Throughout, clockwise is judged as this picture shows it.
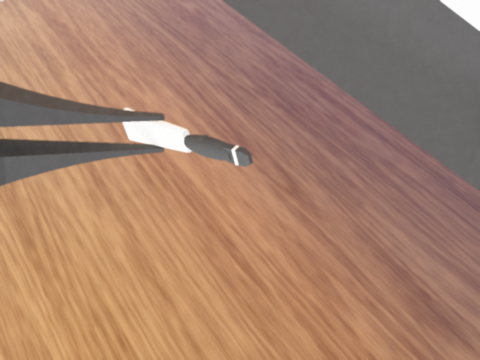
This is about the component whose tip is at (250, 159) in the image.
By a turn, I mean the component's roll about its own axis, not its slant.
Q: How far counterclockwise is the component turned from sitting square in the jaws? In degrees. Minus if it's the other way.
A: 18.0
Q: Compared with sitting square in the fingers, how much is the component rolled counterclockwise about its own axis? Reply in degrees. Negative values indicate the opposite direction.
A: 18.0
